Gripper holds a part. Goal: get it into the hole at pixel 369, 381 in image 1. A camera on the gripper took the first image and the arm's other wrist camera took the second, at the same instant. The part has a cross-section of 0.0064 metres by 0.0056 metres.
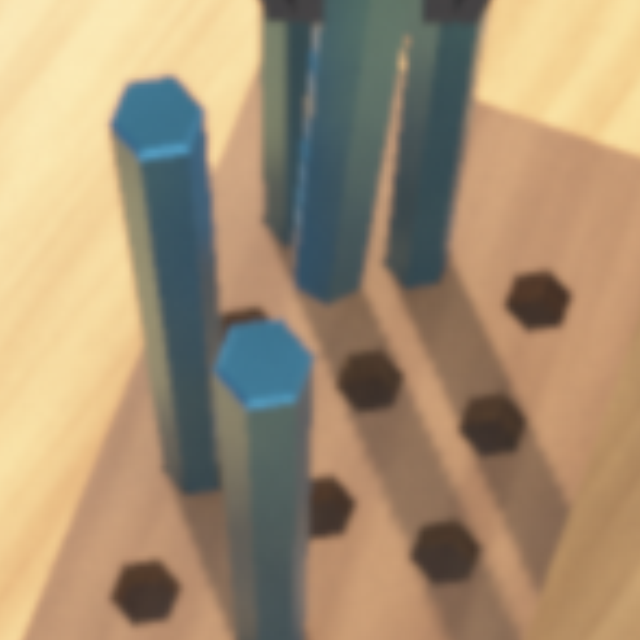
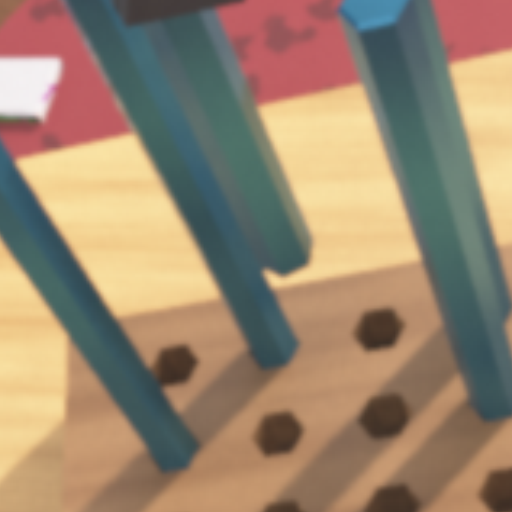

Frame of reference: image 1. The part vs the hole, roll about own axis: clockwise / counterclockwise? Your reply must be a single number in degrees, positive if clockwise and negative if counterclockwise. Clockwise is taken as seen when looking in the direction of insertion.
-20
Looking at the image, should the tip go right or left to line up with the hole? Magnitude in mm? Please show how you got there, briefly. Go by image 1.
Tip at (327, 271), hole at (369, 381)
Gap along the axis ≈ 31.3 mm
Pushed straight in, it lands at (321, 405)
Its miss has a component of 46.3 px left
Scale that way ≈ 10.62 px/mm
Offset = 46.3 / 10.62 = 4.4 mm
Answer: right, 4.4 mm
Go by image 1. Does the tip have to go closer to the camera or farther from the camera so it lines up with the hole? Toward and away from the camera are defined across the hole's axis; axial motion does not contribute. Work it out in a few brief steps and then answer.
Image 1: tip at (327, 271), hole at (369, 381)
Image 2: tip at (287, 255), hole at (385, 416)
Let g be the gap along the axis, d the offset away from image 1's camera, and s the offset to the right in image 1
s ≈ -4.4 mm
In image 1 it looks 8.4 mm out along the axis: 0.35 g + 0.94 d + 0.03 s = 8.4
In image 2 it looks 19.8 mm out along the axis: 0.51 g - 0.86 s = 19.8
Solving: g = 31.4 mm, d = -2.6 mm
Answer: farther
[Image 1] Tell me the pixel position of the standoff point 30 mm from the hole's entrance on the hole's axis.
(382, 250)
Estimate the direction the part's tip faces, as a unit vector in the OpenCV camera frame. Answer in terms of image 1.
[-0.05, 0.24, 0.97]
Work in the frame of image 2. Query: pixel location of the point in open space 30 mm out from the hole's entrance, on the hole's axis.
(327, 281)
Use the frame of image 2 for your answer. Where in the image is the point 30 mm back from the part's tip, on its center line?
(209, 83)
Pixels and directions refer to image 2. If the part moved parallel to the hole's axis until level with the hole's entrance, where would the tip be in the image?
(352, 396)
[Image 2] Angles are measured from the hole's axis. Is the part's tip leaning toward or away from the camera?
It's leaning away from the camera.
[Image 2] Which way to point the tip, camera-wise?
Toward the camera.
